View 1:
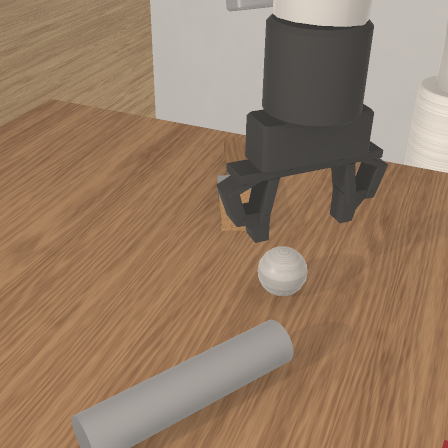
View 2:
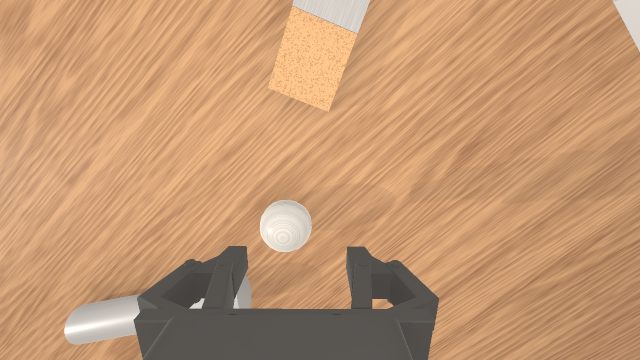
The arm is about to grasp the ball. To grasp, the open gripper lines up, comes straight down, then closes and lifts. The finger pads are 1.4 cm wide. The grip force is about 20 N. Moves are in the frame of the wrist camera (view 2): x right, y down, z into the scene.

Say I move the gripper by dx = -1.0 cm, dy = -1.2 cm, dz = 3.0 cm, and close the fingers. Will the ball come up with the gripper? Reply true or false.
true

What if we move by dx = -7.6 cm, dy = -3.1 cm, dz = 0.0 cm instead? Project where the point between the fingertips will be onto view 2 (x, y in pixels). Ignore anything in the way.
(154, 200)

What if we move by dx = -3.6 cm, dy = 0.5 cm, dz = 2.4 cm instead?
(242, 254)
